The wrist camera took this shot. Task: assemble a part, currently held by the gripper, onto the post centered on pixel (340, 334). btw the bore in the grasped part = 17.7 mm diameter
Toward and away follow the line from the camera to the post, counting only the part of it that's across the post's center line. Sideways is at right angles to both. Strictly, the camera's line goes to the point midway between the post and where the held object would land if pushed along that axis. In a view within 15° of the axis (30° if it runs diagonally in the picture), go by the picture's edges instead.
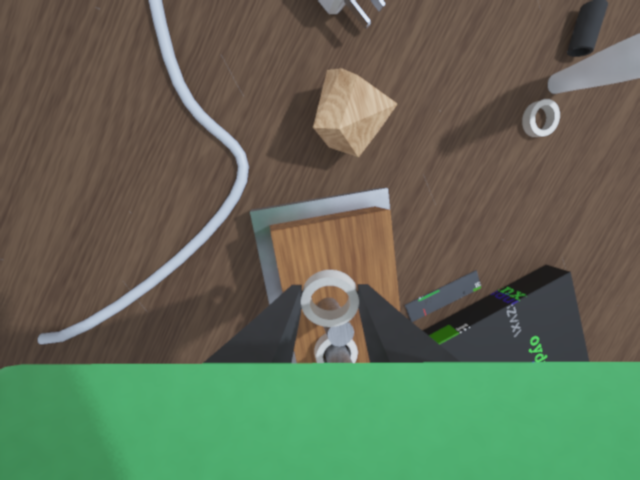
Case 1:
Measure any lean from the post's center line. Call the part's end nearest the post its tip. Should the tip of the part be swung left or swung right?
It should be swung left.
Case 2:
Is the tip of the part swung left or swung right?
It's swung right.
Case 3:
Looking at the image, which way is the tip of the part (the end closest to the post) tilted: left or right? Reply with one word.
right
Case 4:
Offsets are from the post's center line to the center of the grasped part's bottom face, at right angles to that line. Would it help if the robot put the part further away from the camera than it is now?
Yes
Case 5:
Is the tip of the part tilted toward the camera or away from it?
toward
